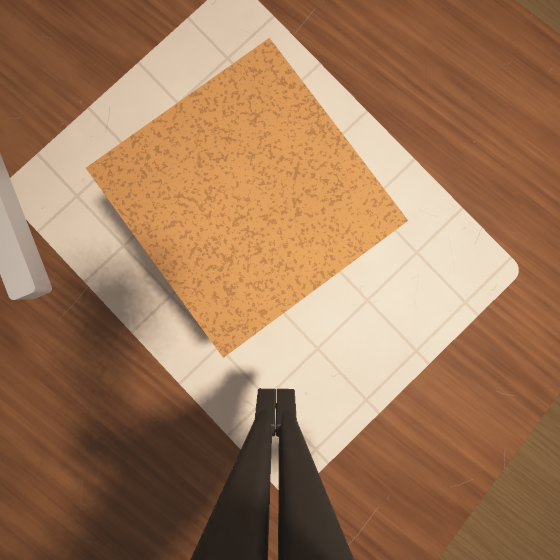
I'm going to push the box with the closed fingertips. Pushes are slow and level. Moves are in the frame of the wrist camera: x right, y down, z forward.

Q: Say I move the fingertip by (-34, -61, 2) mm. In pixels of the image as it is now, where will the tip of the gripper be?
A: (214, 280)

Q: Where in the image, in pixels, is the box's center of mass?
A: (253, 214)

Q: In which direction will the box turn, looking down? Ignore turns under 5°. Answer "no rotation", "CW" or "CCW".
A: CW
